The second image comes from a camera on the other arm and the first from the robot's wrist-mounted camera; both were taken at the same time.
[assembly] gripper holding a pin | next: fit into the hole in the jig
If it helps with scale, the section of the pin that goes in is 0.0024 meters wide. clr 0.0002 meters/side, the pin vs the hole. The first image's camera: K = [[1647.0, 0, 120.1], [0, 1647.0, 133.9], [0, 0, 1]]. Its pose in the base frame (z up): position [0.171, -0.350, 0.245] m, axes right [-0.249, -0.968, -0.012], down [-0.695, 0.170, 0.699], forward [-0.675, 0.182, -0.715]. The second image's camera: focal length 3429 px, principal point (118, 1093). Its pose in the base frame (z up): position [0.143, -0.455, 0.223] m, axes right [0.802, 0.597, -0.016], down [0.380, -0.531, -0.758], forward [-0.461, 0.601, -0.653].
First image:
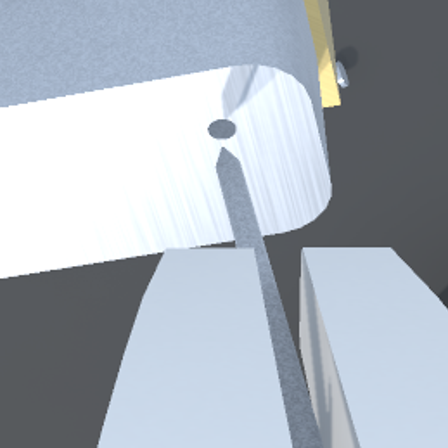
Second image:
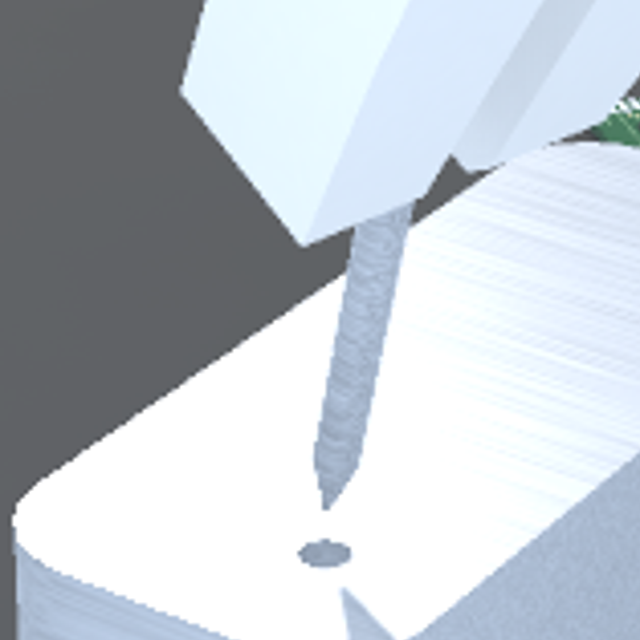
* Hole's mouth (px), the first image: (222, 129)
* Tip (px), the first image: (223, 148)
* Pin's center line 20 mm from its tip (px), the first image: (254, 261)
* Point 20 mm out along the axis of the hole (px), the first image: (229, 287)
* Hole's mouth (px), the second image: (325, 553)
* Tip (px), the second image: (326, 509)
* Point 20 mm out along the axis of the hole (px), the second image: (335, 186)
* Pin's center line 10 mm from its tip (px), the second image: (355, 364)
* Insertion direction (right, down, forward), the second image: [0.02, 0.76, 0.65]
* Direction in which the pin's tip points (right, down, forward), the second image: [-0.09, 0.55, 0.83]
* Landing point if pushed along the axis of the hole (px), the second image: (325, 554)
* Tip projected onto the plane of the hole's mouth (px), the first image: (222, 129)
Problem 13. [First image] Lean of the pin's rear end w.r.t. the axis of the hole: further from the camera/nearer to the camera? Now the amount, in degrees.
Nearer, 16 deg
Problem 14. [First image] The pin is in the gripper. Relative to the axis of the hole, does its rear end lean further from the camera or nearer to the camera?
Nearer
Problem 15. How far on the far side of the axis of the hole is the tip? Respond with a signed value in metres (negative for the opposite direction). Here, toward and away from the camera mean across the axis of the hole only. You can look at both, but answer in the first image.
0.000
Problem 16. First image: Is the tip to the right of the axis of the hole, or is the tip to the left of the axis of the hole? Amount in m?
0.000 m
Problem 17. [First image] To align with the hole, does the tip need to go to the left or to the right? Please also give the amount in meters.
0.000 m
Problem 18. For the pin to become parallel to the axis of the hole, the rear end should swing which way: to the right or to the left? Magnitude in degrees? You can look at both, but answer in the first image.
Left, 6 deg
